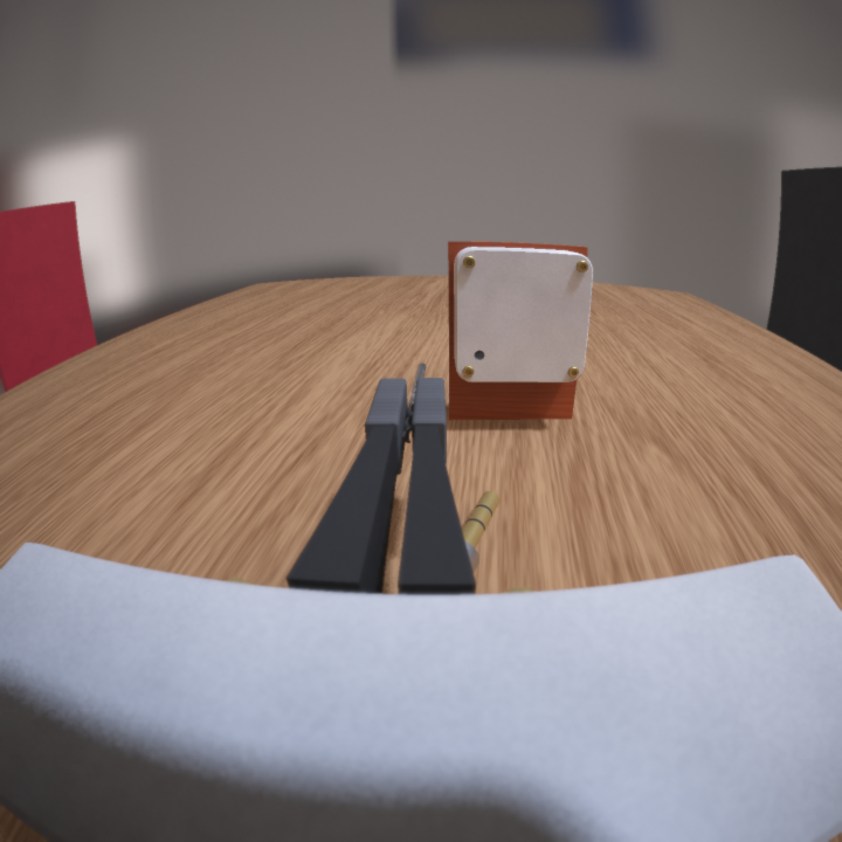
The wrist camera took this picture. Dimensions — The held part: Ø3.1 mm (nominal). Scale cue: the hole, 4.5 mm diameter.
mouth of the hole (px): (479, 355)
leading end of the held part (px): (422, 366)
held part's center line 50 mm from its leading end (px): (406, 435)
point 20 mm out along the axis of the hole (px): (484, 371)
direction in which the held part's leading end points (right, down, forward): [0.09, -0.48, 0.87]
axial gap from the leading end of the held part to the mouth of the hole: 23.6 mm
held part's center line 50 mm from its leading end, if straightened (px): (416, 428)
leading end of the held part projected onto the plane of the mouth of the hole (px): (423, 348)
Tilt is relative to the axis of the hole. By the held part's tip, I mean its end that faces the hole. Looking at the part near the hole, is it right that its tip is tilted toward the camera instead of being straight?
Yes
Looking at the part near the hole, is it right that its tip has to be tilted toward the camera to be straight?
No
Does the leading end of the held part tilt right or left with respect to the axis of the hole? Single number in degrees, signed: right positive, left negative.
3
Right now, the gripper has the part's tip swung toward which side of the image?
Right
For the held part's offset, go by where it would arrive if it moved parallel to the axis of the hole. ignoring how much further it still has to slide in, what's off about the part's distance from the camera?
it's too close
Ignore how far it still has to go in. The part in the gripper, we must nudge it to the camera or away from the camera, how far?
Away from the camera, 6.1 mm.
